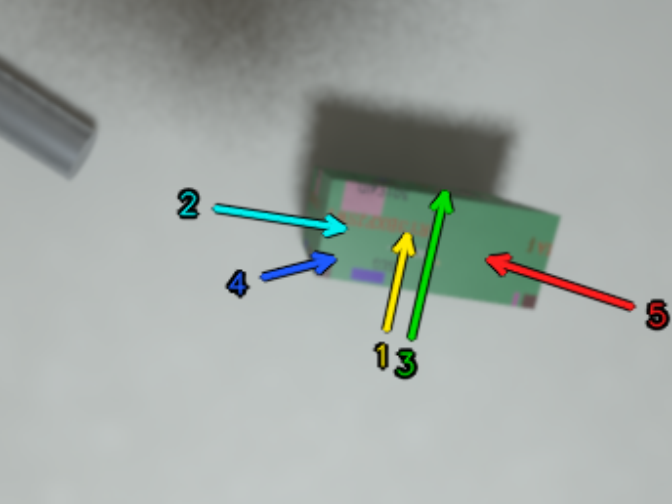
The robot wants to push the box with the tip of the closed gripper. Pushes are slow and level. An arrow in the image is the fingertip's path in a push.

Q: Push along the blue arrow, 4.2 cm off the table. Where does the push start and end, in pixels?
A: From (264, 277) to (331, 259)

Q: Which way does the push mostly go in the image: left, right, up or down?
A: right

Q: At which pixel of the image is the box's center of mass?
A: (413, 231)

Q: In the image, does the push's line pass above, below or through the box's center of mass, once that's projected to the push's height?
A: Through it

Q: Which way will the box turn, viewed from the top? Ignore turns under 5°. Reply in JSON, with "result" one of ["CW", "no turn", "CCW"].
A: {"result": "no turn"}
